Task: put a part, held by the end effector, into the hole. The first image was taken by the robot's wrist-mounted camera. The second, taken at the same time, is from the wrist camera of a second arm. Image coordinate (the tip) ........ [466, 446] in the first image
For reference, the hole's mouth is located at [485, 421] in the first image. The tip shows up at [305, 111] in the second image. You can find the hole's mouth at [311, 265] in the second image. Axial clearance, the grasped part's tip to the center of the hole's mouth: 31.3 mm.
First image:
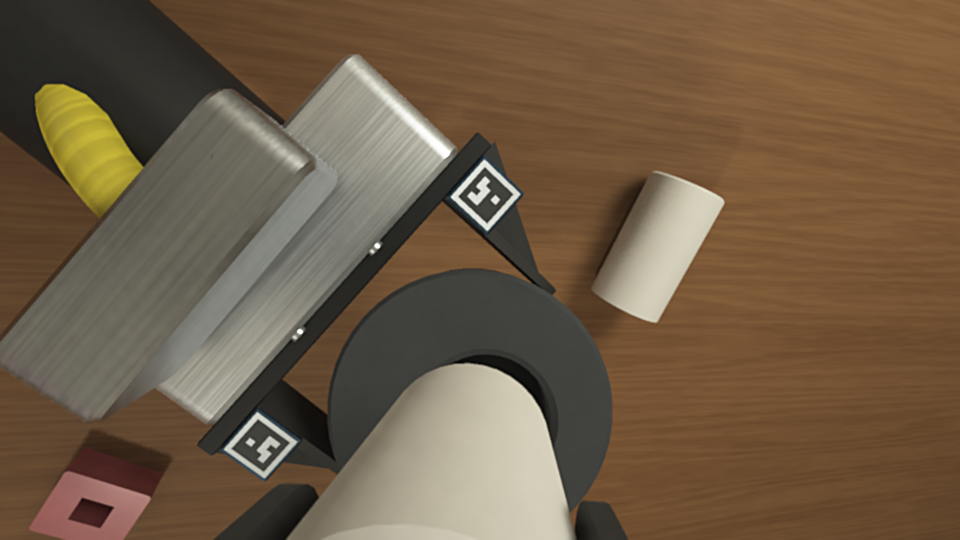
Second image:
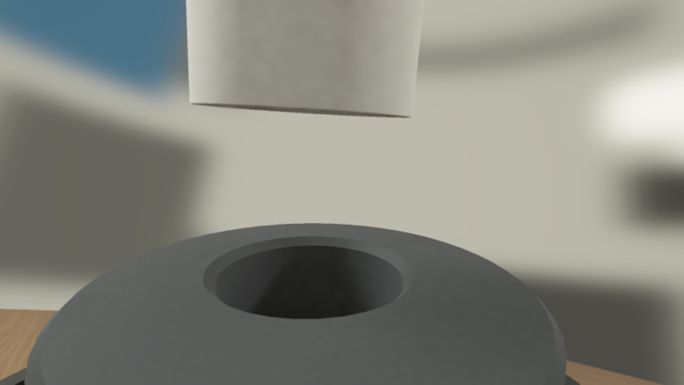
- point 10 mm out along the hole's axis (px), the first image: [485, 434]
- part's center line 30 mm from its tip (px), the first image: [451, 517]
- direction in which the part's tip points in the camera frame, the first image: [0.05, -0.01, 1.00]
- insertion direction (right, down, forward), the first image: [-0.01, -0.01, 1.00]
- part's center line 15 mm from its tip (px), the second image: [308, 19]
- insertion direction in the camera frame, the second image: [-0.02, 0.99, 0.16]
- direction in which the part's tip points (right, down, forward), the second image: [-0.06, 0.98, 0.21]
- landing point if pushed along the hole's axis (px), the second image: [304, 278]
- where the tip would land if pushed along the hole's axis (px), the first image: [468, 404]

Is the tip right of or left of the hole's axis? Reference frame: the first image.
left

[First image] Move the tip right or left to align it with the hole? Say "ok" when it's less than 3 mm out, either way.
right

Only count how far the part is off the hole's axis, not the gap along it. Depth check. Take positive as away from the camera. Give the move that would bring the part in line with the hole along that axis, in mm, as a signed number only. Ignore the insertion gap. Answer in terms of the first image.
+5.0

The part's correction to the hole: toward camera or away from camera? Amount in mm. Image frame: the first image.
Away from camera, 5.0 mm.

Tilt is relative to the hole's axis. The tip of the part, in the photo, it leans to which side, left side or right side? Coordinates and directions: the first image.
right

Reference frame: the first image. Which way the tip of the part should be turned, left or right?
It should be turned to the left.

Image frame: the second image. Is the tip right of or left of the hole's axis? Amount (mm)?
left, 1.5 mm

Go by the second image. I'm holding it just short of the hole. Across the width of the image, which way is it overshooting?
To the left.
